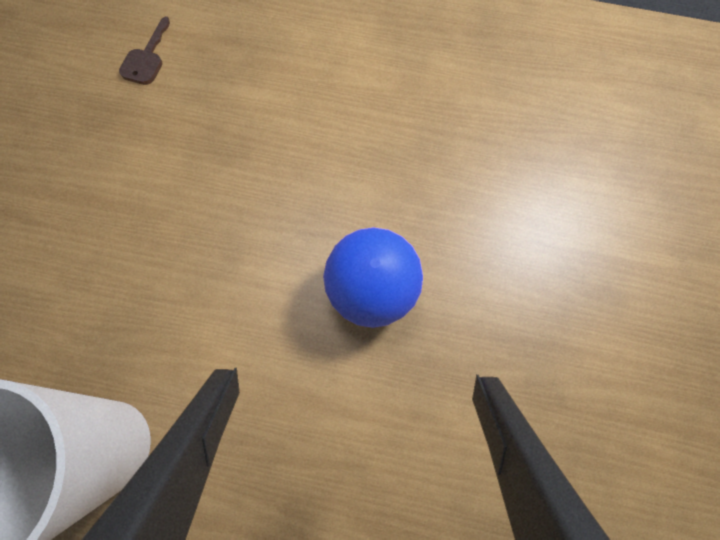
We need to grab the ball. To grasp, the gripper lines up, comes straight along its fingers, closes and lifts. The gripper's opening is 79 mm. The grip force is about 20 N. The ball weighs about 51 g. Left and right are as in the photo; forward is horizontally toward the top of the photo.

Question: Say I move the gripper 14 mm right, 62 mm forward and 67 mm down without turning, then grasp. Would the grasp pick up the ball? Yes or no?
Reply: Yes

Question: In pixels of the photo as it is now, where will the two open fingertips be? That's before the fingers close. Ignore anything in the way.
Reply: [308, 261] and [456, 265]

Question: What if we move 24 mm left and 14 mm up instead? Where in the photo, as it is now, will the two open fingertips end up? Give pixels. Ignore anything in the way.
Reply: [147, 379] and [408, 386]

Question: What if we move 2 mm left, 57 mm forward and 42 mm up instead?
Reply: [205, 162] and [491, 171]
